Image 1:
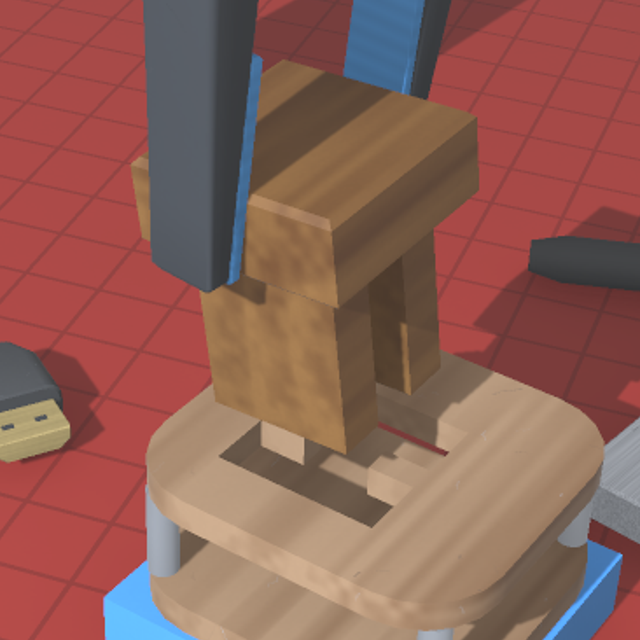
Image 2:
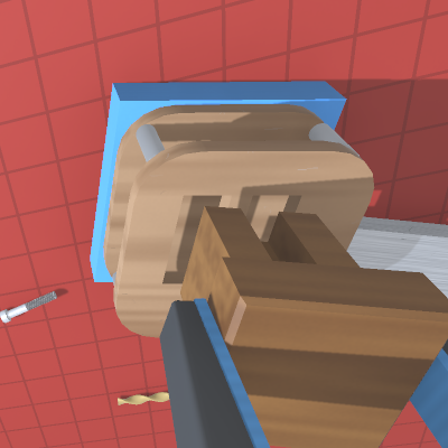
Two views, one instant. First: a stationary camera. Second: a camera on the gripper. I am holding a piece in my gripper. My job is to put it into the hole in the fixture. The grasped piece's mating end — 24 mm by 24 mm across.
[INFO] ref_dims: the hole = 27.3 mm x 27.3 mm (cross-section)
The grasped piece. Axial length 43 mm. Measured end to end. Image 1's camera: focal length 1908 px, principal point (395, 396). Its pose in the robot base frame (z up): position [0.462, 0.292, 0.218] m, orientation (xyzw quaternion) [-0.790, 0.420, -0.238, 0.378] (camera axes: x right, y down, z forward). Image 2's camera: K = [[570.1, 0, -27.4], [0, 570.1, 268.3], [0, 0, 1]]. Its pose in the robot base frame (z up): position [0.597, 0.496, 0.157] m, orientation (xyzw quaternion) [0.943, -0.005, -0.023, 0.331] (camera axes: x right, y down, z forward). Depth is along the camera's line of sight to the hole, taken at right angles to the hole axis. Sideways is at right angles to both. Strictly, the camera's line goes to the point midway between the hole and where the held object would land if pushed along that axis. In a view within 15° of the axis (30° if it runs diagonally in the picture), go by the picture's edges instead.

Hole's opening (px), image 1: (345, 444)
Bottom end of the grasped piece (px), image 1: (329, 389)
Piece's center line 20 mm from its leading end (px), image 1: (318, 277)
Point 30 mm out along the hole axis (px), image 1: (354, 278)
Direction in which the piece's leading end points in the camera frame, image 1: [0.06, 0.79, 0.61]
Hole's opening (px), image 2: (227, 242)
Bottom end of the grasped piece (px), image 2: (243, 253)
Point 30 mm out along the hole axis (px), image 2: (271, 327)
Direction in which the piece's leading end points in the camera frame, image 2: [0.11, -0.55, 0.83]
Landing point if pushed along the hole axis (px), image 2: (231, 231)
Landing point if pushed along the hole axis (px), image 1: (327, 436)

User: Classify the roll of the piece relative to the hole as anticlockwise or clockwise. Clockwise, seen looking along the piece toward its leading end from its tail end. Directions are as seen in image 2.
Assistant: Clockwise

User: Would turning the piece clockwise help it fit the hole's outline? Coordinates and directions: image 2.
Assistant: No.

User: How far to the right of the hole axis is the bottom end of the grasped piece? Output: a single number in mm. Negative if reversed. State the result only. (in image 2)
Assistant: 2

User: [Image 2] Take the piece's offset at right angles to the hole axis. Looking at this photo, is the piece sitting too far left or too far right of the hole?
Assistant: It's sitting too far right.

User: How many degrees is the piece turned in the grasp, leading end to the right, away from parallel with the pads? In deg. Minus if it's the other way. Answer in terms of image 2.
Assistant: 7.0

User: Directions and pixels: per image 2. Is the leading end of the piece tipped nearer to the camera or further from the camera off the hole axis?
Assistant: Further

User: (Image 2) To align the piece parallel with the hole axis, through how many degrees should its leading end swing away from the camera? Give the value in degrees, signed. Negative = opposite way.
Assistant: -6.6

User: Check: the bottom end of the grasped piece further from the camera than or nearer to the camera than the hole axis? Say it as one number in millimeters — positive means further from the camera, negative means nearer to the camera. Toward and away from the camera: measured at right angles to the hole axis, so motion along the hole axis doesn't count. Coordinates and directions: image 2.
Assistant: -3

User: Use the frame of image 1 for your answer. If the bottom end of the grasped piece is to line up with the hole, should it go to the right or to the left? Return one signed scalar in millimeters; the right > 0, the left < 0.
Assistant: 3

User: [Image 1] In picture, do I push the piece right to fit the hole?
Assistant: Yes
